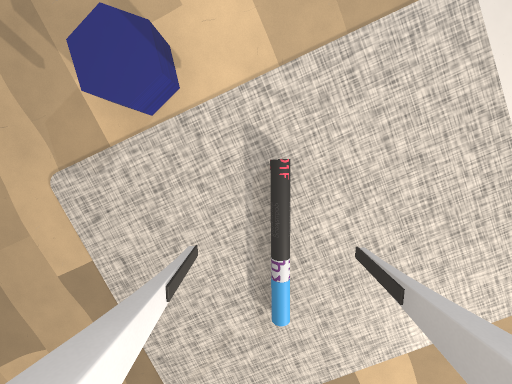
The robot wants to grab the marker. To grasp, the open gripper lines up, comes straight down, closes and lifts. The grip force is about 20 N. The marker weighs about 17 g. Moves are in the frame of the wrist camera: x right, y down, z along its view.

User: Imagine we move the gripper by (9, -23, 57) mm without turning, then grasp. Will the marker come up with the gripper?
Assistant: Yes.

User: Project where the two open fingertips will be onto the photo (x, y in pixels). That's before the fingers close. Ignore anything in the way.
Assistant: (226, 204) and (336, 205)

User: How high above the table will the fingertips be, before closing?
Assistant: 6 mm
